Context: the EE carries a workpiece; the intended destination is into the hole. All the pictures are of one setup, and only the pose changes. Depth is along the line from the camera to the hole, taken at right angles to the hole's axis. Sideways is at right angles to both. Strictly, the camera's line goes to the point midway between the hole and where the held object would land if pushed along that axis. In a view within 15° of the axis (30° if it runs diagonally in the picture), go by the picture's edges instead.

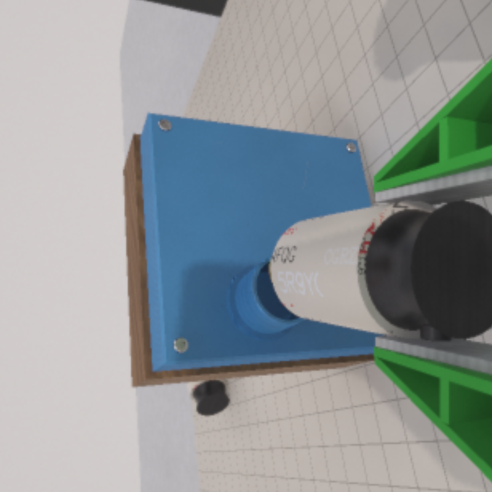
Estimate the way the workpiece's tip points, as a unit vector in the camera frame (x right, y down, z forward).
[-0.39, 0.02, 0.92]

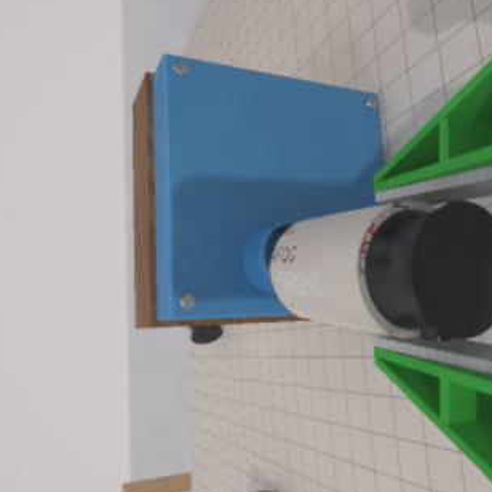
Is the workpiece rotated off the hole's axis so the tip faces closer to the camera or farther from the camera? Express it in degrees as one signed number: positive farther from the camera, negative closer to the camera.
2.5
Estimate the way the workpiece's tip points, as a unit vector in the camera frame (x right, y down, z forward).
[-0.39, 0.02, 0.92]

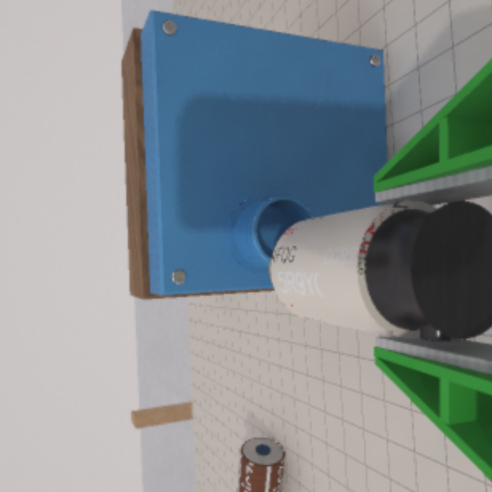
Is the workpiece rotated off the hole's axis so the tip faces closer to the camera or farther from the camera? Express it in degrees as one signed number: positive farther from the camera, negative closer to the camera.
0.0
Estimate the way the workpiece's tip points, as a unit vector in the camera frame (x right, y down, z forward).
[-0.39, 0.02, 0.92]

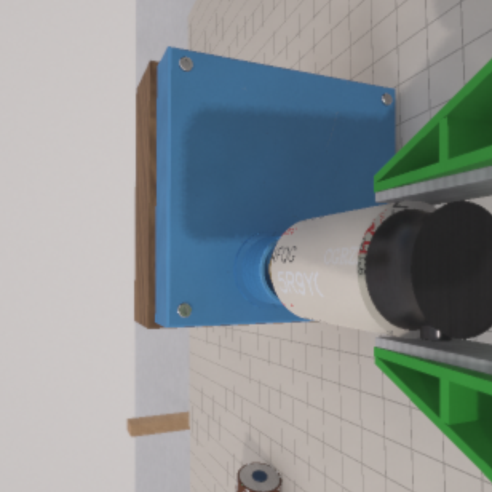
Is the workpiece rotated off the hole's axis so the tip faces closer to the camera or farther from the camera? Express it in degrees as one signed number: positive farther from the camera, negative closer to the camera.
-0.3
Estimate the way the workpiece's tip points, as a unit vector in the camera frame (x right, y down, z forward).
[-0.39, 0.02, 0.92]

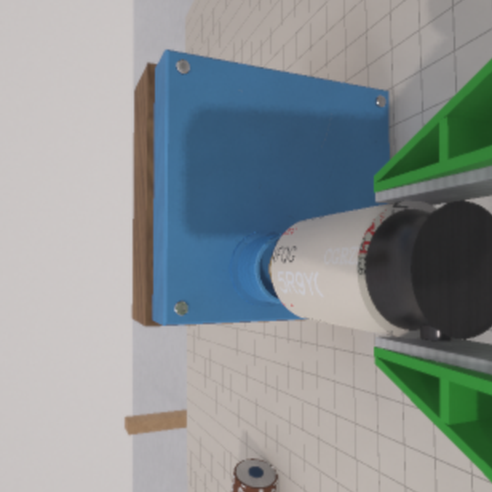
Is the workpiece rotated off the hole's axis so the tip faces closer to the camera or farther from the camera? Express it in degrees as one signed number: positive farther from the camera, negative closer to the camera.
0.0
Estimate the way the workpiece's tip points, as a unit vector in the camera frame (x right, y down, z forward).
[-0.39, 0.02, 0.92]
